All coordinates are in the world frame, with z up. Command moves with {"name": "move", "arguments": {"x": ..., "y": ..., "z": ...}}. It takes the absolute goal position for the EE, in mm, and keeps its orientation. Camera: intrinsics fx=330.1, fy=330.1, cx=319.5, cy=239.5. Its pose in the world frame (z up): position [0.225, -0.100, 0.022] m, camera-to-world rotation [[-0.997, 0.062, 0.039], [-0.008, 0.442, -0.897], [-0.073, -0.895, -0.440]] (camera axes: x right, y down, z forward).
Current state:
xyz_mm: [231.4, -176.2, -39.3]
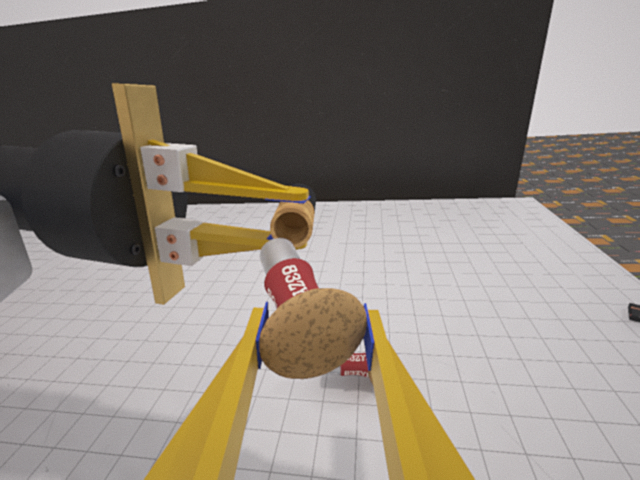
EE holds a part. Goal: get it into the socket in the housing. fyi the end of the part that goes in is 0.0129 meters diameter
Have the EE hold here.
{"name": "move", "arguments": {"x": 231.4, "y": -176.2, "z": -39.3}}

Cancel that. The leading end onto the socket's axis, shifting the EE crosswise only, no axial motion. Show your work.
Now at [231.4, -176.2, -39.3]
Move by [-4.7, -0.2, 5.3]
x: 231.4 - 4.7 = 226.7
y: -176.2 - 0.2 = -176.4
z: -39.3 + 5.3 = -34.0
Final answer: {"name": "move", "arguments": {"x": 226.7, "y": -176.4, "z": -34.0}}
